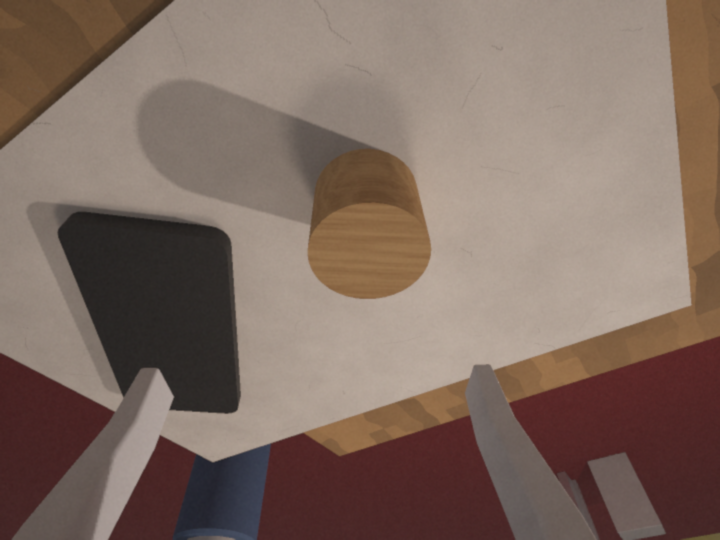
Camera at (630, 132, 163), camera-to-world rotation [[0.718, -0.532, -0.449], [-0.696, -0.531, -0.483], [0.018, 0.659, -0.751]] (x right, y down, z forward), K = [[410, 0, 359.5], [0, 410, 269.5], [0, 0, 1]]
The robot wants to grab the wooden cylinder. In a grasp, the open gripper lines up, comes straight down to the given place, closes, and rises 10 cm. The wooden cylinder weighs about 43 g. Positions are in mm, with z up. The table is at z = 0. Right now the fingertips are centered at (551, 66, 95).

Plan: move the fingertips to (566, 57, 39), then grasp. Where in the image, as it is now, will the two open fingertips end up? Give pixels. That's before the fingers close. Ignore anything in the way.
(255, 250) and (481, 249)

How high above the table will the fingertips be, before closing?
39 mm

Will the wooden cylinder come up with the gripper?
Yes
